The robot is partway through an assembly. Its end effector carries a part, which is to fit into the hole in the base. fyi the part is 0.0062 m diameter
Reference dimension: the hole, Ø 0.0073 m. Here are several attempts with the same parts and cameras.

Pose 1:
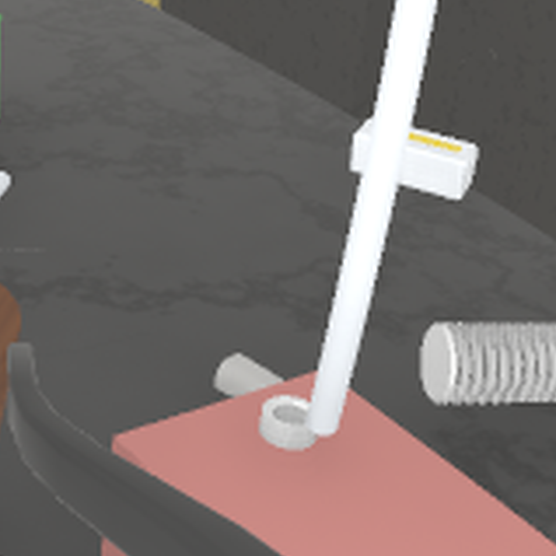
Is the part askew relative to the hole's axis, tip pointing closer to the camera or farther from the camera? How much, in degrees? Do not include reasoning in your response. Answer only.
farther, 5°
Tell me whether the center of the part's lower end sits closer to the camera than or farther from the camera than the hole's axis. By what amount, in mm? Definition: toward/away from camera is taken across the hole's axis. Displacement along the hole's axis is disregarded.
closer, 4 mm

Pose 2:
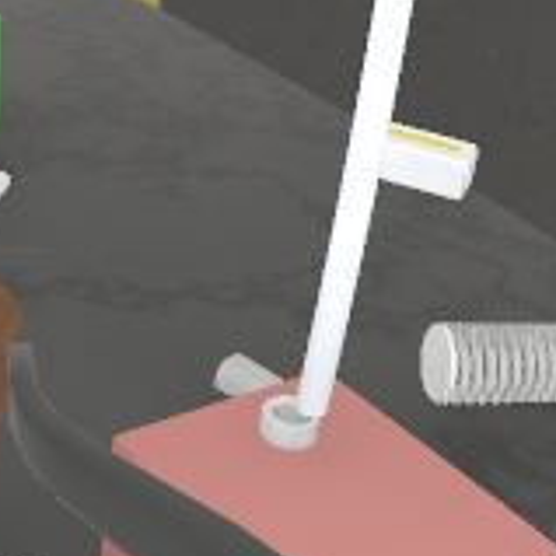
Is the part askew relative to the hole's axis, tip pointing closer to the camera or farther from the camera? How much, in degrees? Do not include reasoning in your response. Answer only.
closer, 1°
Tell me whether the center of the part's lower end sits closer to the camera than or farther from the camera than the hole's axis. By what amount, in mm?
farther, 2 mm

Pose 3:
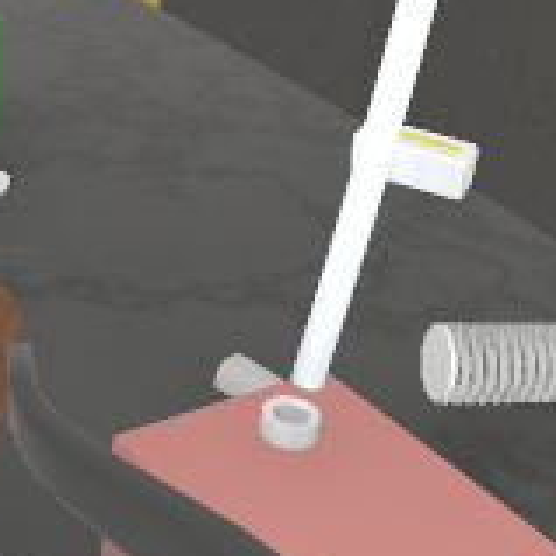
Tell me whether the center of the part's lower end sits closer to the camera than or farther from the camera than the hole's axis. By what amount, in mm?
closer, 1 mm

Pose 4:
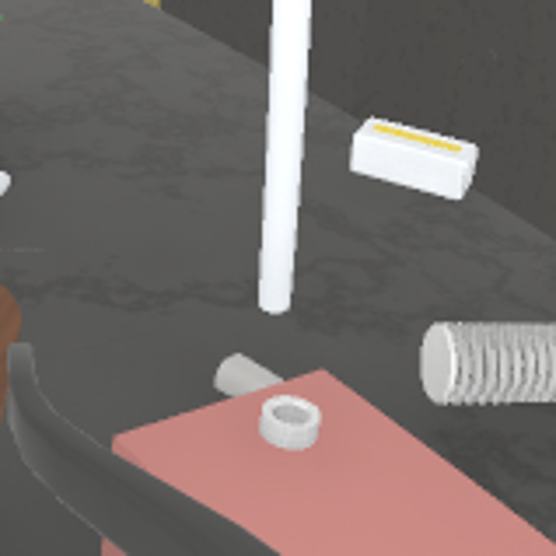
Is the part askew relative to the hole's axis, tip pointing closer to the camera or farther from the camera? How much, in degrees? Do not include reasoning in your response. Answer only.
farther, 15°
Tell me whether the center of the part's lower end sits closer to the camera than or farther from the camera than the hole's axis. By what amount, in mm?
farther, 11 mm

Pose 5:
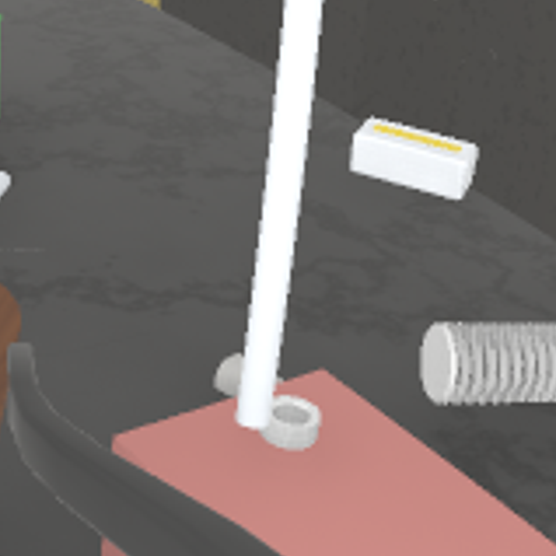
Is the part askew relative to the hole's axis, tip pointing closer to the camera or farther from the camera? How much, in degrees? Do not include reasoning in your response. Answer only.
closer, 8°
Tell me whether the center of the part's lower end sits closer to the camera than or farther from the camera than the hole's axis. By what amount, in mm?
closer, 11 mm

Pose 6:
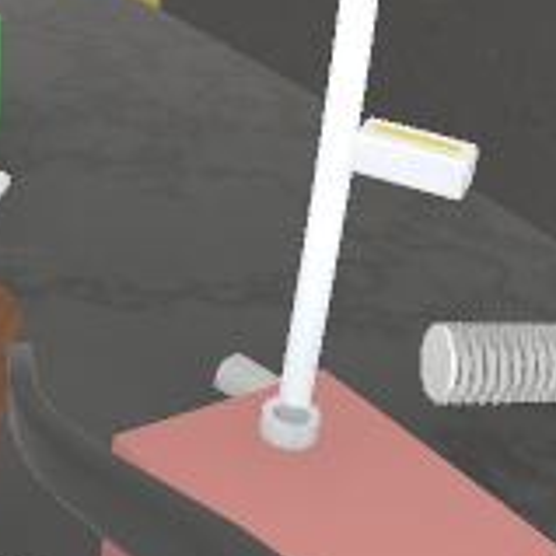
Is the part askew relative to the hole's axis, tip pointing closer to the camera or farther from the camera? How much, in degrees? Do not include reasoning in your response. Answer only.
0°
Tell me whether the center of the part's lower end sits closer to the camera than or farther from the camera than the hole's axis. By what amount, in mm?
0 mm
